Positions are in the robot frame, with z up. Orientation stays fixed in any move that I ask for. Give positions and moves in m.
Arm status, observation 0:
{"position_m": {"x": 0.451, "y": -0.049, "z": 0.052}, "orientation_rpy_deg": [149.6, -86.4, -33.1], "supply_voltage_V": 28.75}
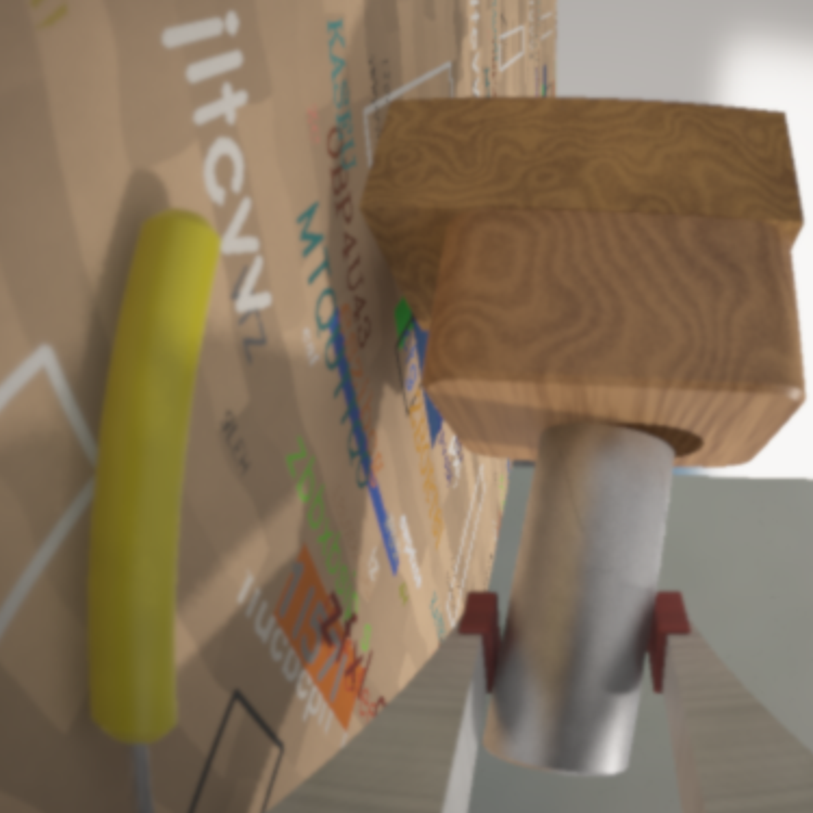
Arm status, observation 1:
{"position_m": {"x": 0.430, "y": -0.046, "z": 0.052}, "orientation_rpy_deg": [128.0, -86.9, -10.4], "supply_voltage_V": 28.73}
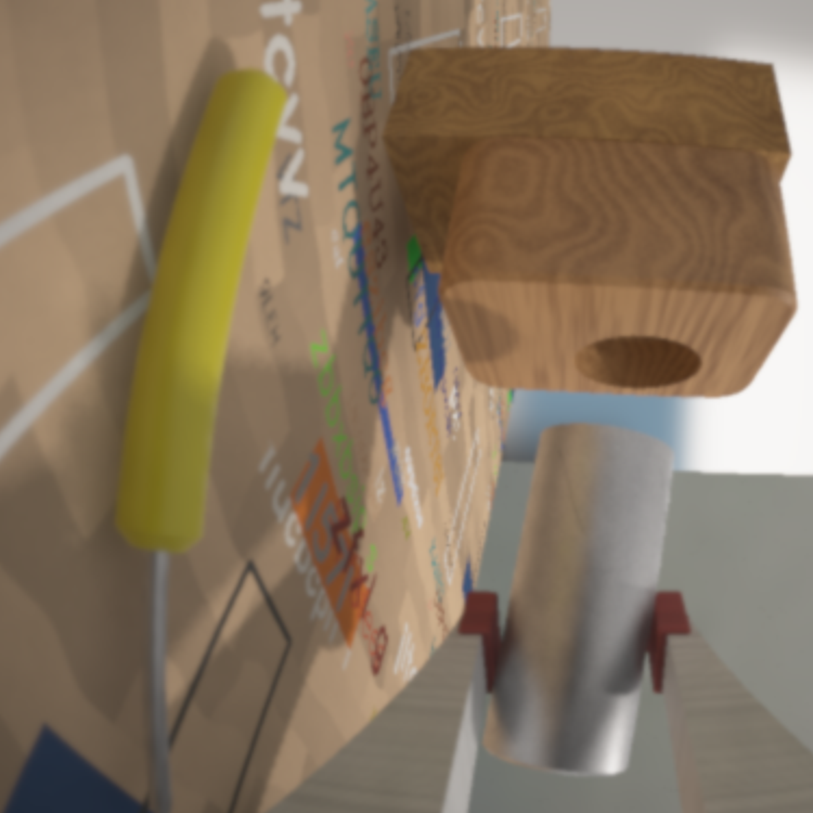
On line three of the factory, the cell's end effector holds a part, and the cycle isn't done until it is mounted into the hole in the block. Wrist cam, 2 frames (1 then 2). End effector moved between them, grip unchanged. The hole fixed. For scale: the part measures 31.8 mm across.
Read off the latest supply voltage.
28.73 V
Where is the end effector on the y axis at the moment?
-0.046 m
